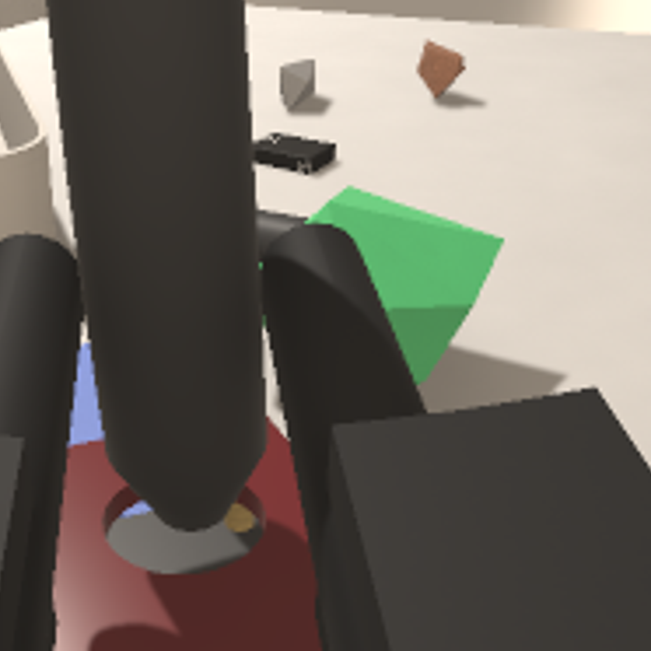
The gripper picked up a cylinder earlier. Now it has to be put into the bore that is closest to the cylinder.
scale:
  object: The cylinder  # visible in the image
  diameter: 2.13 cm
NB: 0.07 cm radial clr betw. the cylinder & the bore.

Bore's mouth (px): (184, 518)
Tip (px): (193, 507)
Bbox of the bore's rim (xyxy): [102, 469, 266, 574]
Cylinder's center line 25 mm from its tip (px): (179, 367)
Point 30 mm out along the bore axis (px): (175, 344)
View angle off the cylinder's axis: 46 degrees
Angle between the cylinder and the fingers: 93 degrees
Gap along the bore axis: 1.6 mm
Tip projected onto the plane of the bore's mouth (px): (193, 515)
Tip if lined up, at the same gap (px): (183, 510)
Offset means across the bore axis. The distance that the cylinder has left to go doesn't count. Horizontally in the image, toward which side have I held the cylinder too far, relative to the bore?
The right.
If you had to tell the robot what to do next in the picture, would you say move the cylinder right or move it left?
I'd say move it left.
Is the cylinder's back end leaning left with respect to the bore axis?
Yes
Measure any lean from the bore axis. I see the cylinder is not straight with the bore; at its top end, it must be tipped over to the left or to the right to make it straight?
It must be tipped to the right.
